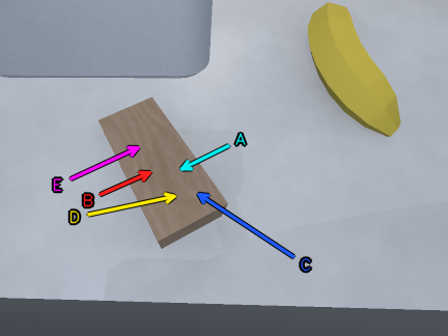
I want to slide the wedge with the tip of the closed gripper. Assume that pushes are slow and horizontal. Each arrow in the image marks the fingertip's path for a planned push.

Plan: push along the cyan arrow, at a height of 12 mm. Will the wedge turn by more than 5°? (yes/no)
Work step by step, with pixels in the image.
The push goes from (228, 146) to (182, 168).
In the image, it goes mostly left.
The center of mass is at (164, 177).
The push's line passes through the center of mass.
Pushing left, through the center of mass, slides it with almost no turn.
Answer: no
